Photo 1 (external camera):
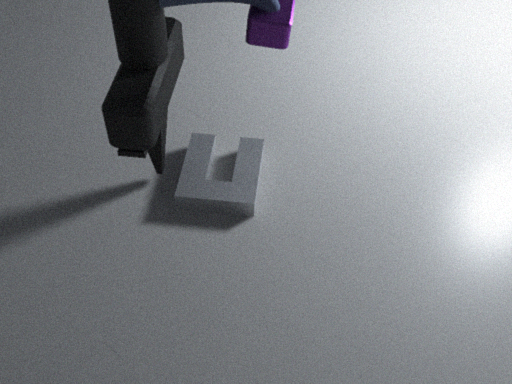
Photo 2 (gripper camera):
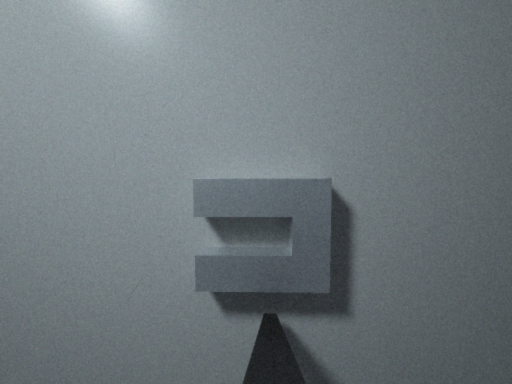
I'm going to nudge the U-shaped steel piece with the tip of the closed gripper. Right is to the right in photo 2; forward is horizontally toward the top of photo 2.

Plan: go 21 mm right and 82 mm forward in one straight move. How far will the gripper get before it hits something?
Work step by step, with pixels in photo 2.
Path of the gripper's tip: [270, 316] to [301, 201]
Height above the table: 8 mm to 8 mm
After 21 mm, a finger hits the U-shaped steel piece at [278, 291].
Answer: About 21 mm
